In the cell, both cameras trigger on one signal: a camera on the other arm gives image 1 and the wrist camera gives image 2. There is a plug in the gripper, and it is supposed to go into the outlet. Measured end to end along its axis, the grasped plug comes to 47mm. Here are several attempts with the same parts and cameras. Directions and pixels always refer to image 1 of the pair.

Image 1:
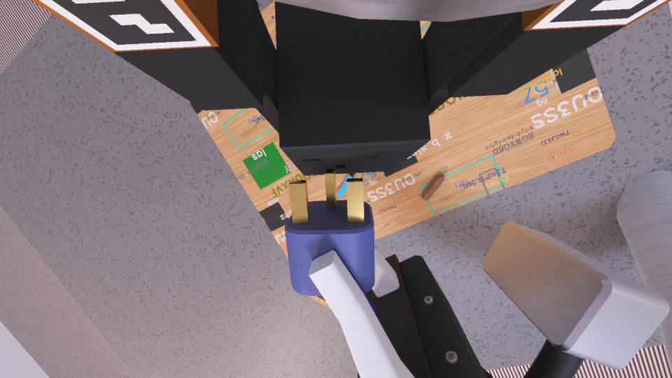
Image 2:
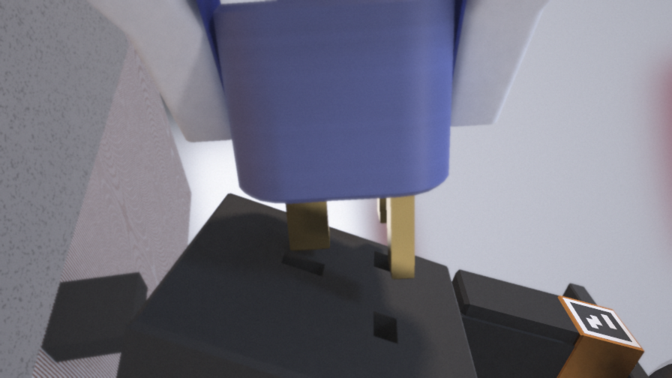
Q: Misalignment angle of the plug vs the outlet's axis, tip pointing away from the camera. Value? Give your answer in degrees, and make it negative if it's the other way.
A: -22
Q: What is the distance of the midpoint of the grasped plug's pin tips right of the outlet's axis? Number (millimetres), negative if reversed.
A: -5.3
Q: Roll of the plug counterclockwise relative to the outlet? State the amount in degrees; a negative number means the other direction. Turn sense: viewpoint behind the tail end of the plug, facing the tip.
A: 5

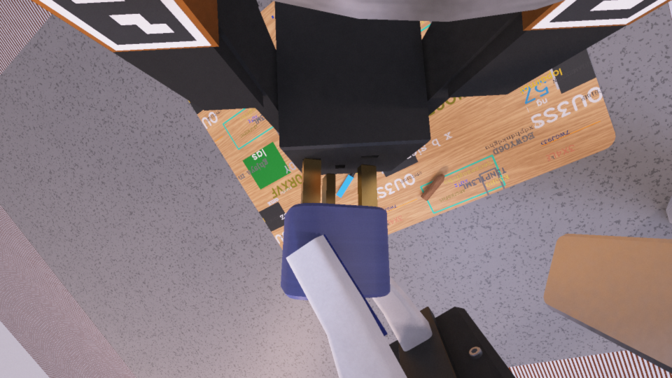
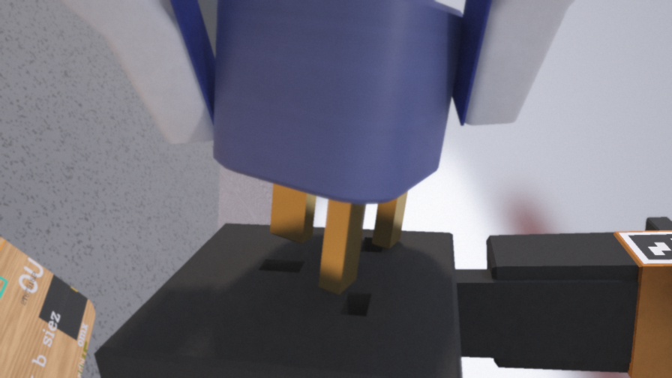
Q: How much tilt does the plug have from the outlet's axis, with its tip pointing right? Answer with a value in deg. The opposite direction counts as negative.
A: 3
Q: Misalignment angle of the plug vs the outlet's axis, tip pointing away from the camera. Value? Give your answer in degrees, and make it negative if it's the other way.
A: 9
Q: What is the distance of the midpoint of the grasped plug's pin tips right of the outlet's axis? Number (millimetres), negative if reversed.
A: -3.1
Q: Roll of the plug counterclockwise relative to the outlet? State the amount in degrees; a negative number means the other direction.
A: -17
